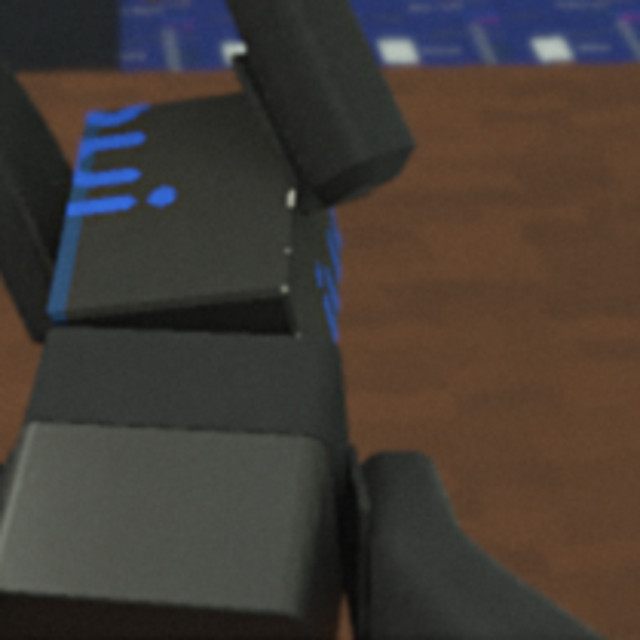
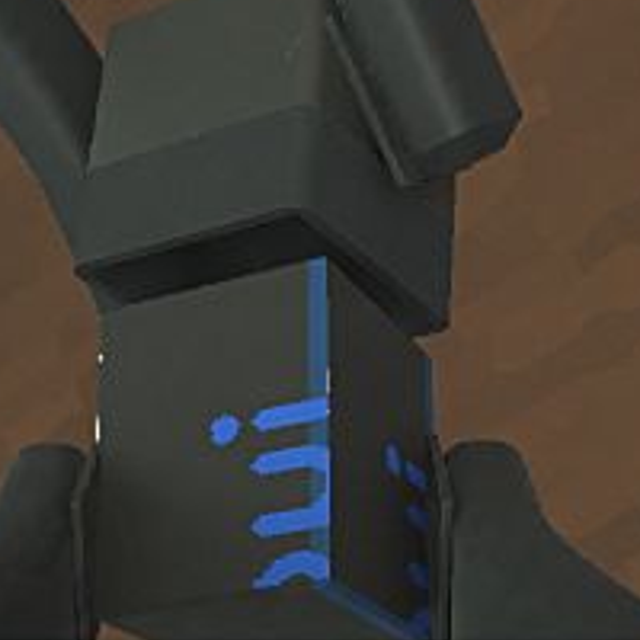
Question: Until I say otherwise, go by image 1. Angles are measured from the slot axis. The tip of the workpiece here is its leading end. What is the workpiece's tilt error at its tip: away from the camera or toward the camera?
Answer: The tip is off by 3° toward the camera.
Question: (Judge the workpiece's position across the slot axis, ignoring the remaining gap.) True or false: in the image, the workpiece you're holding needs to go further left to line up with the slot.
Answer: False
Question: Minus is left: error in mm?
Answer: -1.9 mm
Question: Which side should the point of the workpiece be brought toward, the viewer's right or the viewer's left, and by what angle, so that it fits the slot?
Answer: The viewer's left, 4°
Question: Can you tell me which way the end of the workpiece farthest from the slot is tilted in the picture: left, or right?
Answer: Left
